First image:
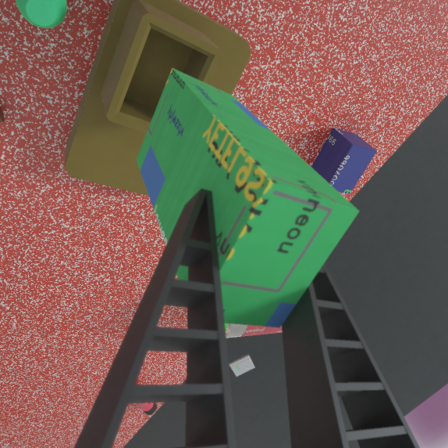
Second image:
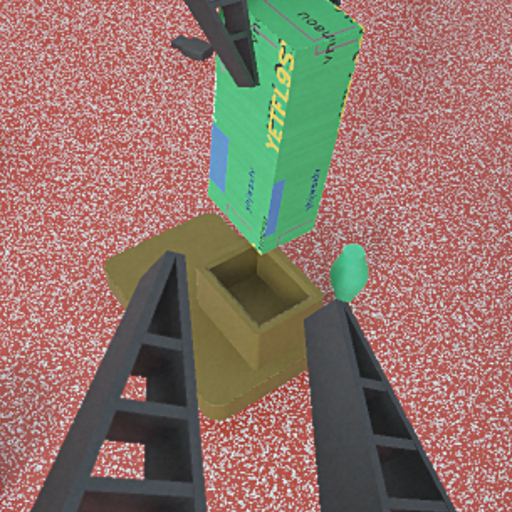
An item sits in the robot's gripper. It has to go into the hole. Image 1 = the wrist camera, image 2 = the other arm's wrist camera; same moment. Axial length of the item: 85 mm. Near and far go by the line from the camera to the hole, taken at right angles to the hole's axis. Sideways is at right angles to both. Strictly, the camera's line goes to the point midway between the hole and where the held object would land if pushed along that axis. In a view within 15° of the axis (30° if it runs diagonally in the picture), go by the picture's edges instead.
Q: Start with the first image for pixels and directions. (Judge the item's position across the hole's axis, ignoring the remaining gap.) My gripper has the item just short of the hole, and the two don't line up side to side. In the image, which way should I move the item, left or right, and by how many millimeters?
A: Right, 1 mm

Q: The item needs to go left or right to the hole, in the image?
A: Right

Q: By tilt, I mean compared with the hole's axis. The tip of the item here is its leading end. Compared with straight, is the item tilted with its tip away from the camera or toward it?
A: It's tilted with its tip away from the camera.

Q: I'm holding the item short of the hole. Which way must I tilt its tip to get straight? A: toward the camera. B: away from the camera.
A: A

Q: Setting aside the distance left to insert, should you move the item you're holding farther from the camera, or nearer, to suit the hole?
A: Nearer

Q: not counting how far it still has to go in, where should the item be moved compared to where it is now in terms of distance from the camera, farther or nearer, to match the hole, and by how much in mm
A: nearer, 1 mm

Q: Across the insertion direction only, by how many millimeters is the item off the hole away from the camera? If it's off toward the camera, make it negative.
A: +1 mm
